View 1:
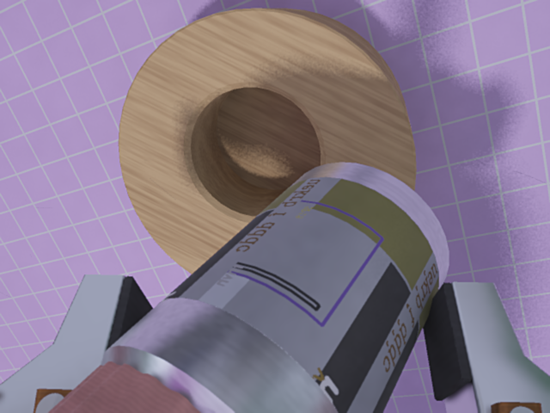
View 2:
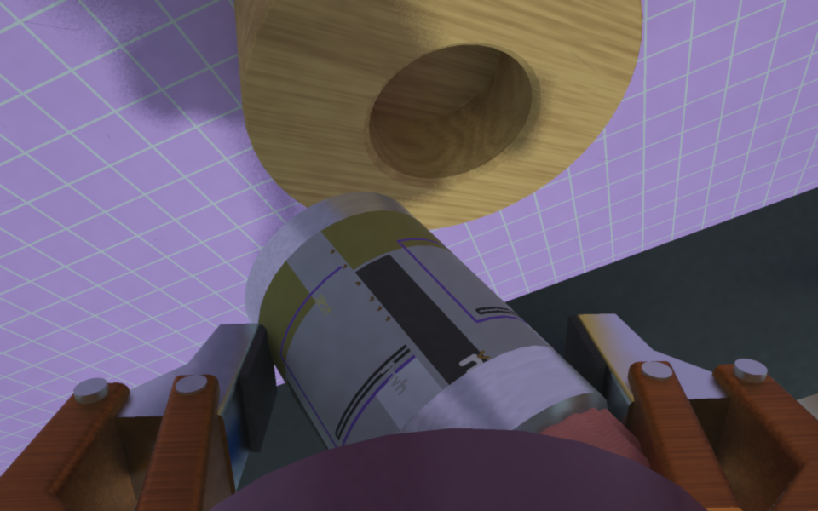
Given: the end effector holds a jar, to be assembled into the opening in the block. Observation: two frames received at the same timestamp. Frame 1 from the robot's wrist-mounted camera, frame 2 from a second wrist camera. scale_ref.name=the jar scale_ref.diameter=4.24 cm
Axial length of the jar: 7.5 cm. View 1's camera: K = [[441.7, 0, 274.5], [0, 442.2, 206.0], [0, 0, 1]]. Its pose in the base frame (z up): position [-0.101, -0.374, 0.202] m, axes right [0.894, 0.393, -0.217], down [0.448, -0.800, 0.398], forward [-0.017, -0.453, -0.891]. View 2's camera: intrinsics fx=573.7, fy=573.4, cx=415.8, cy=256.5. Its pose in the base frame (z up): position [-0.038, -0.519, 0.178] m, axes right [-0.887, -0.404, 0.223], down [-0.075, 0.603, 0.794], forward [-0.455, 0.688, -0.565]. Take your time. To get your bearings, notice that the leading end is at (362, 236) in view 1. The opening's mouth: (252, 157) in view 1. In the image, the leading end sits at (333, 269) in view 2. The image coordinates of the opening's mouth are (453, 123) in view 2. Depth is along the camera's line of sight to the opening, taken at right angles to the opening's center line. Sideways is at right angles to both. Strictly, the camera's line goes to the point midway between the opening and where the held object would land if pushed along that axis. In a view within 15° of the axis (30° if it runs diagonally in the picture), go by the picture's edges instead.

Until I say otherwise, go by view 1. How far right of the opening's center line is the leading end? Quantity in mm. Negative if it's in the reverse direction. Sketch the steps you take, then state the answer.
Leading end at (362, 236), opening at (252, 157)
Gap along the axis ≈ 45.1 mm
Pushed straight in, it lands at (367, 175)
Its miss has a component of 112.1 px right
Scale that way ≈ 2.89 px/mm
Offset = 112.1 / 2.89 = 38.8 mm
=> 38.8
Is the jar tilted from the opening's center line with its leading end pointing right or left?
Right
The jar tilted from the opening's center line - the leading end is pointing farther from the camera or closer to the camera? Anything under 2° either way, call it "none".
Closer
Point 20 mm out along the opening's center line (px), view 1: (235, 176)
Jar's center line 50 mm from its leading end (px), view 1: (242, 395)
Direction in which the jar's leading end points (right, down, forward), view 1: [0.54, -0.49, 0.68]
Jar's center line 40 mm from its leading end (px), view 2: (434, 396)
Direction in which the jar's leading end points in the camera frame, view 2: [-0.55, -0.57, 0.61]
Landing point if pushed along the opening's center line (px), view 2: (309, 134)
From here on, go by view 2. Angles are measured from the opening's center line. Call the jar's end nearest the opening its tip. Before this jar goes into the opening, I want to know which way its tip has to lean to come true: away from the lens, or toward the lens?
Toward the lens
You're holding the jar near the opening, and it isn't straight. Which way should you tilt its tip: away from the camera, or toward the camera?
toward
